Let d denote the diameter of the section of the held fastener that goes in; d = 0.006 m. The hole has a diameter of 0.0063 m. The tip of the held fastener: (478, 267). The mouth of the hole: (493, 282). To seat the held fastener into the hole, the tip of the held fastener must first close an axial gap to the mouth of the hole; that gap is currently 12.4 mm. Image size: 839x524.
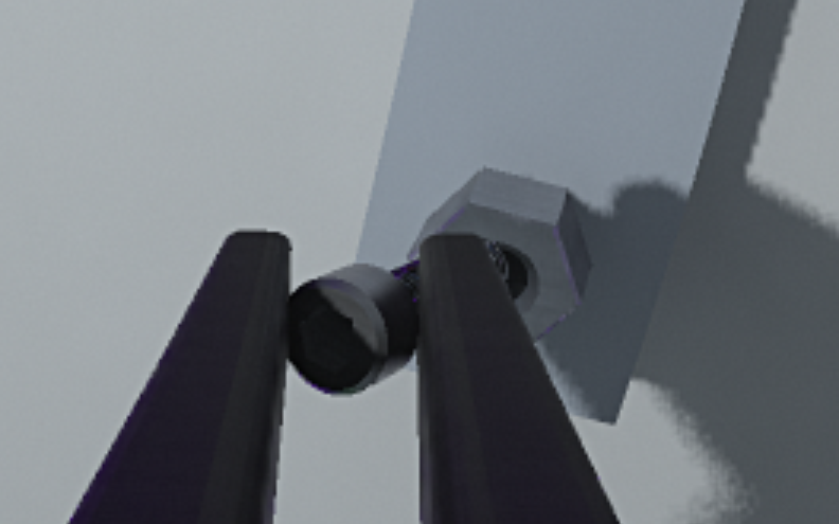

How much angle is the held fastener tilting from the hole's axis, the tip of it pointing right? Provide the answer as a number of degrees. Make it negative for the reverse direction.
19

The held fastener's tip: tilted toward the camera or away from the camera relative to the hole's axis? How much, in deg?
6° away

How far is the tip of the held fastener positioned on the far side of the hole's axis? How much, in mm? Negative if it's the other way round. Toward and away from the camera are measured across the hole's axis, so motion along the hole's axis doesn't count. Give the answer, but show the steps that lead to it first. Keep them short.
Tip at (478, 267), hole at (493, 282)
Gap along the axis ≈ 12.4 mm
Pushed straight in, it lands at (501, 209)
Its miss has a component of 71.7 px toward the camera
Scale that way ≈ 9.28 px/mm
Offset = 71.7 / 9.28 = 7.7 mm
Answer: -7.7
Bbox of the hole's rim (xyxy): [460, 253, 525, 311]
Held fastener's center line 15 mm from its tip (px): (393, 308)
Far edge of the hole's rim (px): (482, 308)
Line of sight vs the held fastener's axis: 29°
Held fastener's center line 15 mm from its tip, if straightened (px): (443, 351)
